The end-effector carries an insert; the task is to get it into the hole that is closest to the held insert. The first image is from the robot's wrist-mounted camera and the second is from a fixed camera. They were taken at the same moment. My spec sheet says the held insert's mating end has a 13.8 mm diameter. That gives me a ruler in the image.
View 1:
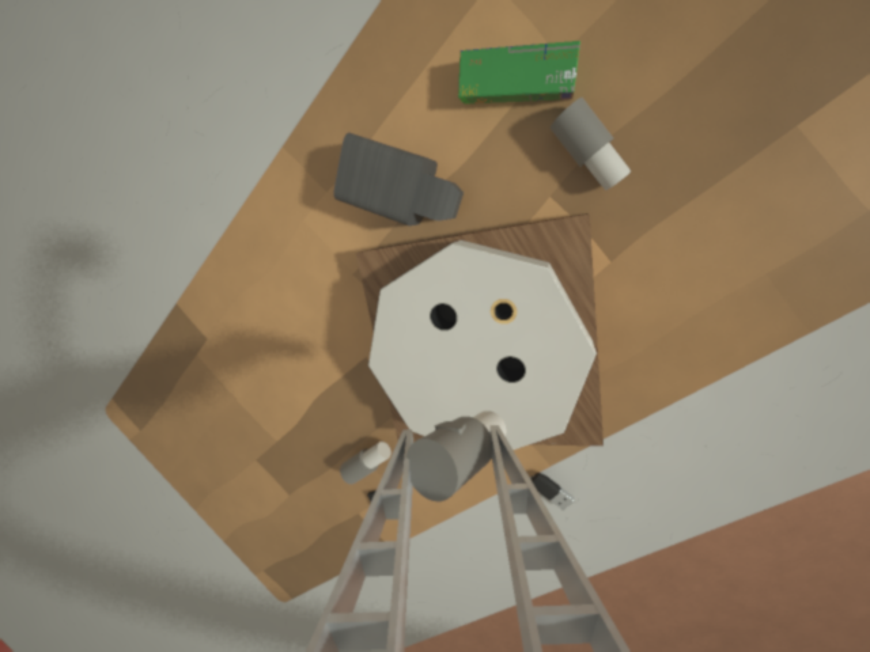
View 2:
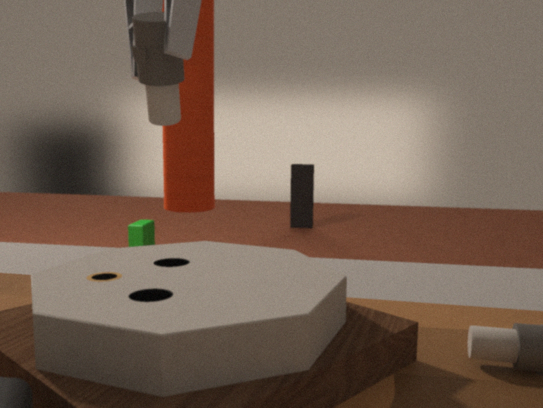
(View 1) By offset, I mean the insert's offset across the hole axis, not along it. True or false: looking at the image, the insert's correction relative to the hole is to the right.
True
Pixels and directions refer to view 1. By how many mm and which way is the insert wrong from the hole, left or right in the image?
2.6 mm left
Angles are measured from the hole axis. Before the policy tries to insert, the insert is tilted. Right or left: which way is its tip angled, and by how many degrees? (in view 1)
Right, 18 degrees
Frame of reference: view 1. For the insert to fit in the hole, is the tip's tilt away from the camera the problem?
Yes
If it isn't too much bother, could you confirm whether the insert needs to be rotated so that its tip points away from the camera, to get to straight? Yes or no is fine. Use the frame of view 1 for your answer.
No
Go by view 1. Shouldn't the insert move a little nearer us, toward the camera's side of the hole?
No
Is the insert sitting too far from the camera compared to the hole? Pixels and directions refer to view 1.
No
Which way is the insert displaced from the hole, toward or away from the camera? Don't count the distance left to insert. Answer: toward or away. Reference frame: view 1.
toward
